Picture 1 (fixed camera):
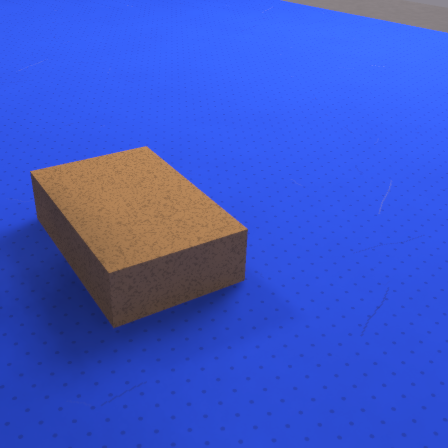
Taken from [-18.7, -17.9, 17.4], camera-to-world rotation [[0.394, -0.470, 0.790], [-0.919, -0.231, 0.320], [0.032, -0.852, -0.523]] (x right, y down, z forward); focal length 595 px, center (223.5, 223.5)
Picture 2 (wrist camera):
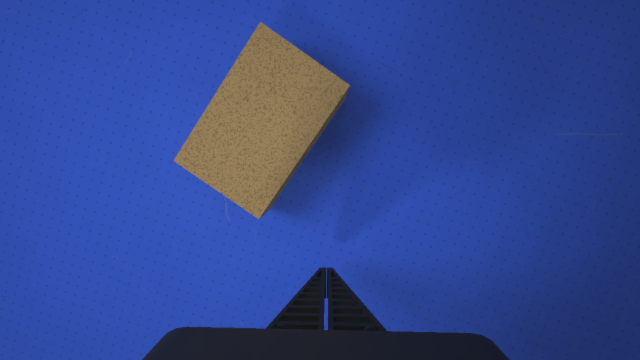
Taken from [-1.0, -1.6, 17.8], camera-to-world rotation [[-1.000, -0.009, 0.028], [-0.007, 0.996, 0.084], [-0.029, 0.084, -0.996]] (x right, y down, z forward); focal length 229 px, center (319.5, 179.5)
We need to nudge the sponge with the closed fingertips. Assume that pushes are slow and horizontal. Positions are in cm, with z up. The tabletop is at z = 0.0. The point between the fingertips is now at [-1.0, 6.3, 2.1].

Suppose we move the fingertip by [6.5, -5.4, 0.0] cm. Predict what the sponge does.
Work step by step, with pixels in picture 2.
The push goes from [326, 272] to [233, 196].
In picture 2, it goes mostly left.
The center of mass is at [265, 127].
The push's line passes below the center of mass.
Pushing left, below the center of mass, turns it clockwise.
Answer: It slides, and turns clockwise by about 15° (seen from above).

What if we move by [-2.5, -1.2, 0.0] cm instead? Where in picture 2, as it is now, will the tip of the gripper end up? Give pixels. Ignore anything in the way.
[362, 256]

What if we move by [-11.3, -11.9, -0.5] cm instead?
[494, 103]
